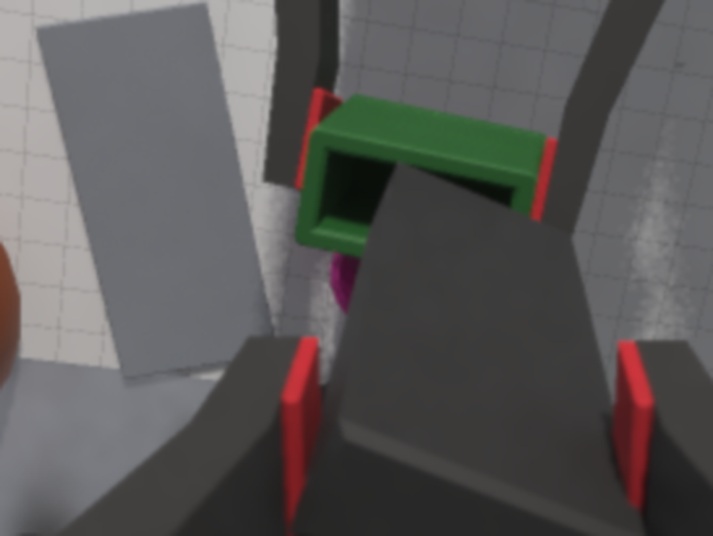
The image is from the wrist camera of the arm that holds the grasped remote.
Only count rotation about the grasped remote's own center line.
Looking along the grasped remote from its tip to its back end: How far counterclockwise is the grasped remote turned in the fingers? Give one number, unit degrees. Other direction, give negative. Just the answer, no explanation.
23

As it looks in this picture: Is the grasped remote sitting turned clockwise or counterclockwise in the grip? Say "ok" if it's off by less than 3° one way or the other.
clockwise
